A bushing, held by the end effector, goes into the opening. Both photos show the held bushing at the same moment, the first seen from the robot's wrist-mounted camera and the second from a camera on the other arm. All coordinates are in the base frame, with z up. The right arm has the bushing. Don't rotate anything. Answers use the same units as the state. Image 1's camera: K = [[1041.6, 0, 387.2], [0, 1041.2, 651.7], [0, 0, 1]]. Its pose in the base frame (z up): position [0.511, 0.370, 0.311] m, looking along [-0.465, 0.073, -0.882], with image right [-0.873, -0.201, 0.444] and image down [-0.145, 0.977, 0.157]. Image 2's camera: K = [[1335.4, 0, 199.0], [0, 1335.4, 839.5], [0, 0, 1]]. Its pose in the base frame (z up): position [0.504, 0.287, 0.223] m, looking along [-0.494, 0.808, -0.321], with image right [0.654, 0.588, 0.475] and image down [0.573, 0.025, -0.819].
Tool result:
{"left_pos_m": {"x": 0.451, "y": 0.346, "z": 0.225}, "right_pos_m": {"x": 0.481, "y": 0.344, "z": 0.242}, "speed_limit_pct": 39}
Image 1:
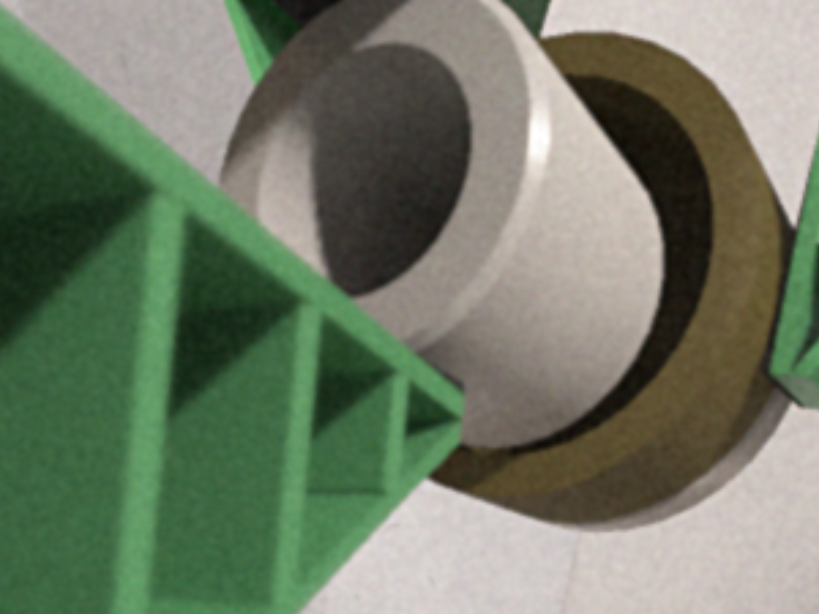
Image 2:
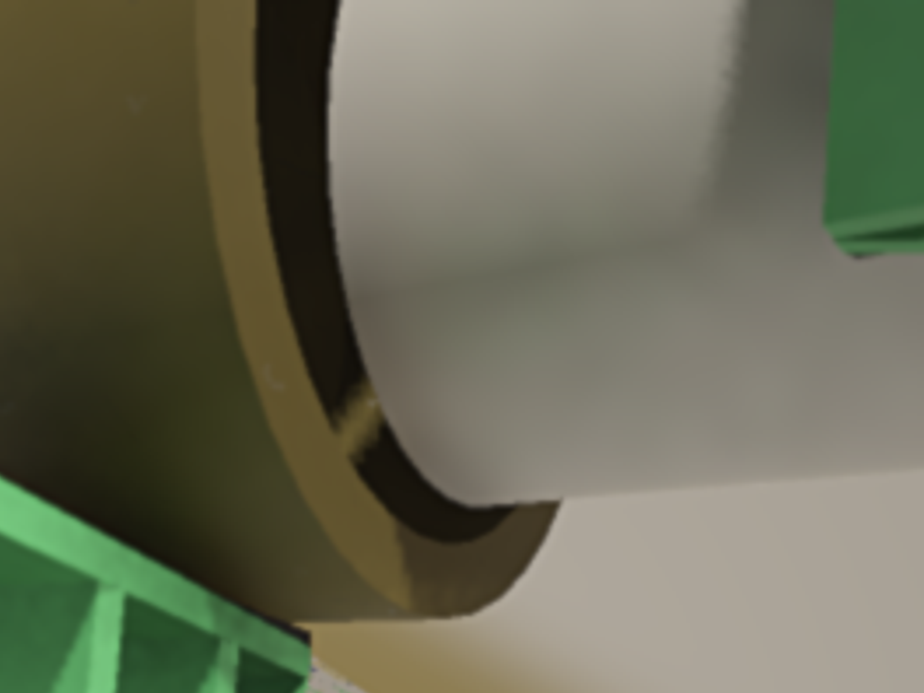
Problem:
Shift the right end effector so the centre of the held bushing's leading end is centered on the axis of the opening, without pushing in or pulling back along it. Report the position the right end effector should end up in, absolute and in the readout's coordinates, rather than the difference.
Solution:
{"x": 0.481, "y": 0.342, "z": 0.243}
